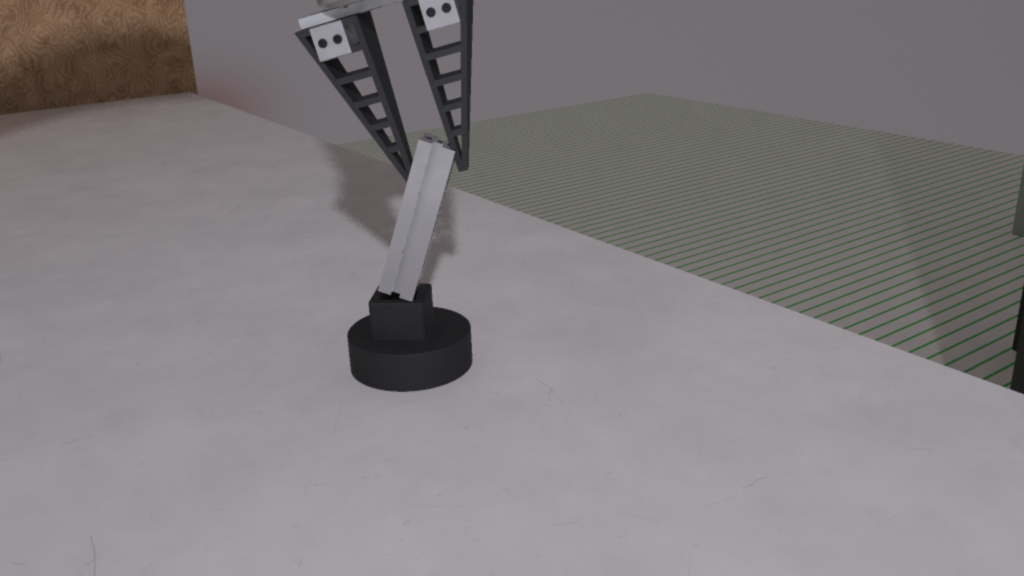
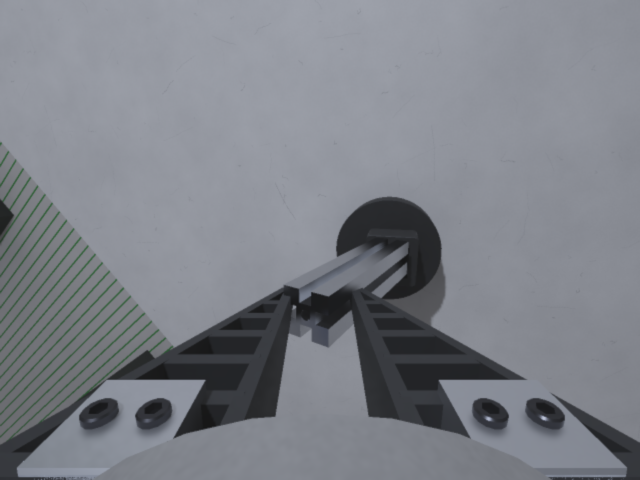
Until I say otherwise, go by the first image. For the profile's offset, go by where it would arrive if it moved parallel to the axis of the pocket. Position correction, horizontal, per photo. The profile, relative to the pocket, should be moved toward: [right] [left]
Right
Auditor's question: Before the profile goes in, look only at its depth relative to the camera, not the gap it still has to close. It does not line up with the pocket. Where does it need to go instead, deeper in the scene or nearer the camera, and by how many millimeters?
Deeper in the scene, 5 mm
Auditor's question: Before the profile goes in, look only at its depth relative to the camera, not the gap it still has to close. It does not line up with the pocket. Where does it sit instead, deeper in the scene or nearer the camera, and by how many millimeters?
Nearer the camera, 5 mm
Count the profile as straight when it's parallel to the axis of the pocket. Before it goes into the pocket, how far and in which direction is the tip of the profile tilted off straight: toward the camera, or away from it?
4° away from the camera
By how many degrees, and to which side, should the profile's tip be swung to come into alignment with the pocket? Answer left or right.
18 degrees, right
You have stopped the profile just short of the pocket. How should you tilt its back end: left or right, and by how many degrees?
Left, 18°
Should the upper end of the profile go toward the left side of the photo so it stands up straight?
Yes
